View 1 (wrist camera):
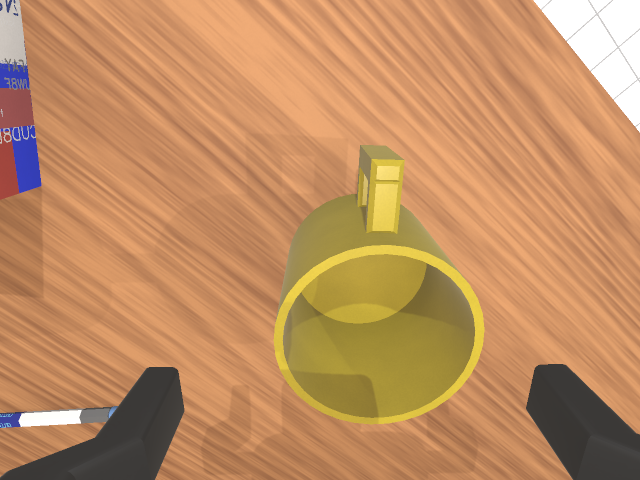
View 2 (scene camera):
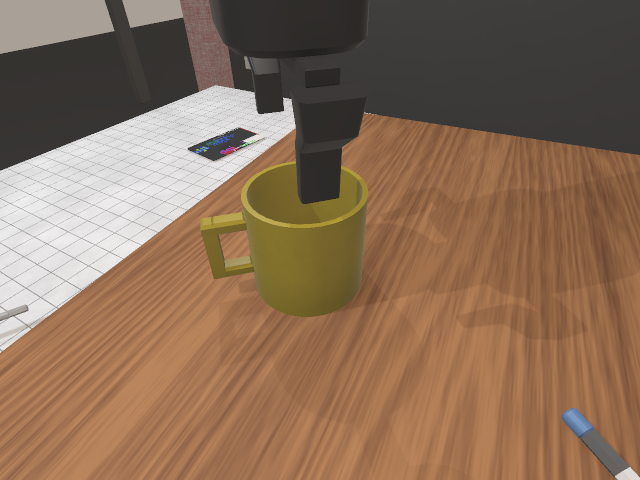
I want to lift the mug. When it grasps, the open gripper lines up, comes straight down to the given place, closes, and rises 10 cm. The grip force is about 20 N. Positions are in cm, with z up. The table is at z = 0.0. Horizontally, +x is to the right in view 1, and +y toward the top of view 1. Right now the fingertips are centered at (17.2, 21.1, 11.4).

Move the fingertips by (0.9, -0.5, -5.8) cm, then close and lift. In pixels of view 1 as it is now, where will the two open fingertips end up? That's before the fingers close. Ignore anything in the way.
(249, 305) and (481, 304)

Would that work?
Yes.

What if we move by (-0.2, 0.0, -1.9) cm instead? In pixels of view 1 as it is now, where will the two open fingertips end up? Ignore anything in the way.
(193, 351) and (495, 349)

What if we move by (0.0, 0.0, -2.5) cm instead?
(204, 341) and (494, 338)

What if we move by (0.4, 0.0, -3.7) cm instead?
(222, 322) and (490, 320)

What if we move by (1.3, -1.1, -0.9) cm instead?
(234, 400) and (549, 398)

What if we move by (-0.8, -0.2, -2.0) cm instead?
(178, 353) and (475, 351)

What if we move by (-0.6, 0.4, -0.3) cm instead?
(162, 373) and (505, 370)

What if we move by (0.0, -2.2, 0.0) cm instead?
(190, 448) and (517, 446)

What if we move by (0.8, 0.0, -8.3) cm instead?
(253, 270) and (460, 268)
